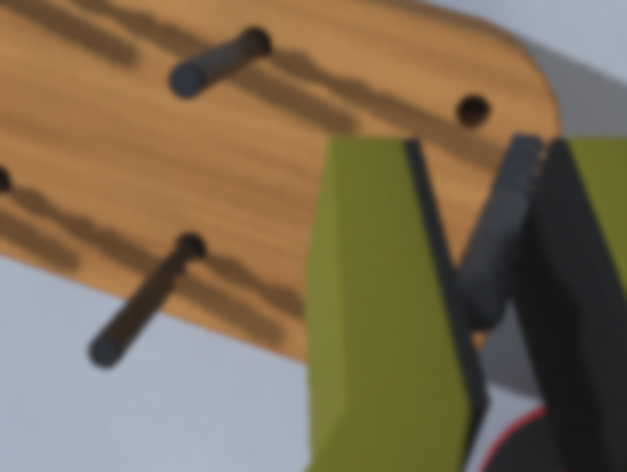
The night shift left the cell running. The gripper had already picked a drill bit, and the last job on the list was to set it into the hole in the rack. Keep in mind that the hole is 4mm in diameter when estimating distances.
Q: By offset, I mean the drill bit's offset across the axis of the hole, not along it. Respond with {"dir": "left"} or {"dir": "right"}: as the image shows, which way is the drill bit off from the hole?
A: {"dir": "right"}

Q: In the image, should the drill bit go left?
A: Yes

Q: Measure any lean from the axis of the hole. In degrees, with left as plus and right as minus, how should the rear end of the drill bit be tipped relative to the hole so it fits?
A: -6°
